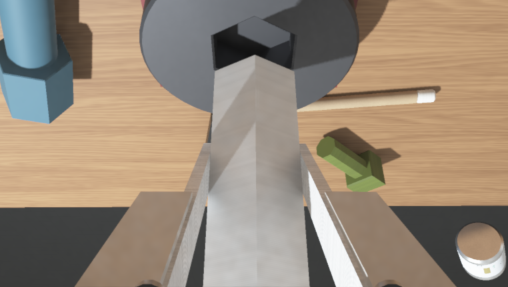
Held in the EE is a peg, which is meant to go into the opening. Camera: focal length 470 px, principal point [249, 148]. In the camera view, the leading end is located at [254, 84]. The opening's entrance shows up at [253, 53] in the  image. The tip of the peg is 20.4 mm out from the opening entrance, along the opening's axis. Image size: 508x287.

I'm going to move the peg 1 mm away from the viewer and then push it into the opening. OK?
Yes. It's already straight, so go ahead.

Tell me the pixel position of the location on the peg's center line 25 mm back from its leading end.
[254, 129]

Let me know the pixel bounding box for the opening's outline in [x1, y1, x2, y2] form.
[213, 20, 294, 82]

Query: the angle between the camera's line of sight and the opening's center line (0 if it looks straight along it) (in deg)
45

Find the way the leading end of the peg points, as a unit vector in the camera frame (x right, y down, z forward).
[0.00, -0.83, 0.55]

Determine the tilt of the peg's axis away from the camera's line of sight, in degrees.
49

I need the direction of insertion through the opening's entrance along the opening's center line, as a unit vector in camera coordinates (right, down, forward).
[0.00, -0.83, 0.55]

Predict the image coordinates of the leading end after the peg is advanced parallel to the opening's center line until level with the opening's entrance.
[253, 51]

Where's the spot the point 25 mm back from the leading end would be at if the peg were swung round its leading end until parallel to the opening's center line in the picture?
[254, 129]
